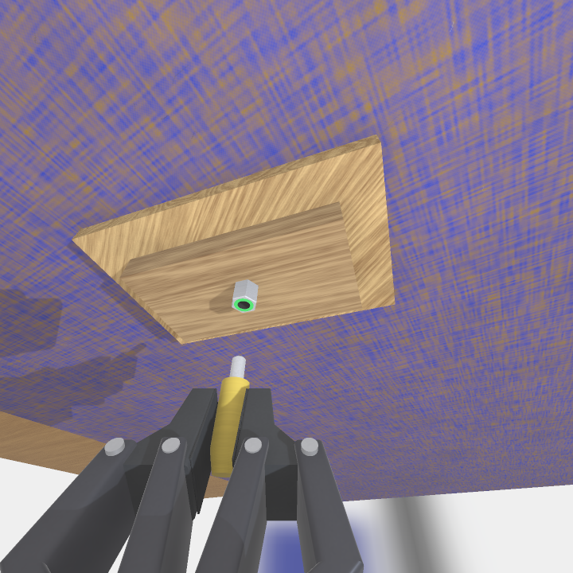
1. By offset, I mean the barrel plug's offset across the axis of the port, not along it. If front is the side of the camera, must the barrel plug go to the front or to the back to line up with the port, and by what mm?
To the front, 2.4 mm.

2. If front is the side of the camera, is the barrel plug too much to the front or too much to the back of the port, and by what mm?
Too much to the back, 2.4 mm.

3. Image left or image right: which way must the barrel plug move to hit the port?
Image left
